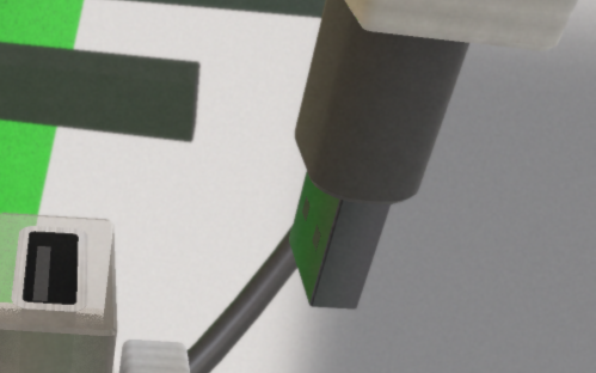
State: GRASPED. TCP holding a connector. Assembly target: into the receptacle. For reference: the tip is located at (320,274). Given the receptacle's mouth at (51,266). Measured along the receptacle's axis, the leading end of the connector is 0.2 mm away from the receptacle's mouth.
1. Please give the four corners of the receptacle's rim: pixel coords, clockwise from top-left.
(29,231), (78,234), (76,305), (21,302)

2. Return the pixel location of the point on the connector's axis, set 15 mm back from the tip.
(361,133)

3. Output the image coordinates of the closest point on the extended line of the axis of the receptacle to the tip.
(51,265)

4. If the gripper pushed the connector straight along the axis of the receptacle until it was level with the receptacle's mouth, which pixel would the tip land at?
(320,275)

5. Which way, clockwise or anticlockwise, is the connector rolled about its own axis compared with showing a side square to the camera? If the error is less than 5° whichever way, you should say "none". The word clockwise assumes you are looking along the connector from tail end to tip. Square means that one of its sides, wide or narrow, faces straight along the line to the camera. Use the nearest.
anticlockwise

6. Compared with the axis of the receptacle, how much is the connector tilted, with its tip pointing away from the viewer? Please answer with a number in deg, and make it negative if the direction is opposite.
0

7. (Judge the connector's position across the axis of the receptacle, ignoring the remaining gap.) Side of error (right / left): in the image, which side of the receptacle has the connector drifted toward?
Right

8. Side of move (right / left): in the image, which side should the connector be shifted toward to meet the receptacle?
Left
